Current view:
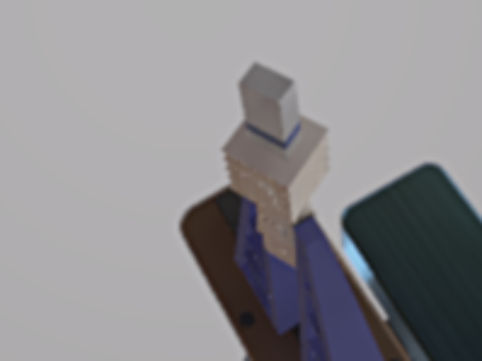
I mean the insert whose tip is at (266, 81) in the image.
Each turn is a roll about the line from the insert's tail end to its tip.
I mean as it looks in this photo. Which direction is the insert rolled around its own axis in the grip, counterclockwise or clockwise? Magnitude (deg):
Counterclockwise, 26.5°

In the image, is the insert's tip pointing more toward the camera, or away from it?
Toward

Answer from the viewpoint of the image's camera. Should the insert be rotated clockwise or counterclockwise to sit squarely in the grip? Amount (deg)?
Clockwise, 26.5°

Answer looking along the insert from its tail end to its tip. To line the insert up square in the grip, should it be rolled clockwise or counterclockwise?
Counterclockwise
